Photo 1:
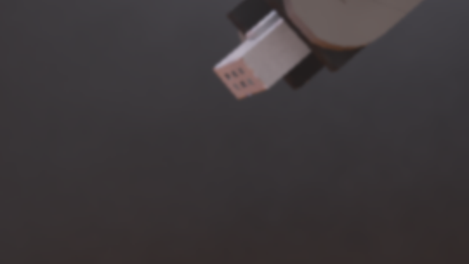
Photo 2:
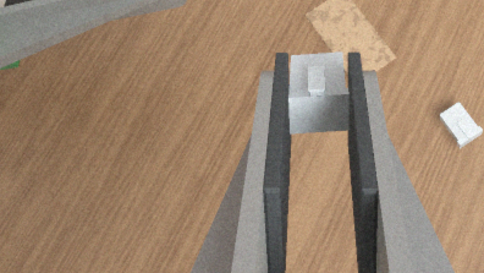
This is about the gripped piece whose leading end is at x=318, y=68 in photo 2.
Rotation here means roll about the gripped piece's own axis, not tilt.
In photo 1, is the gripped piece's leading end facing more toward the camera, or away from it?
Toward
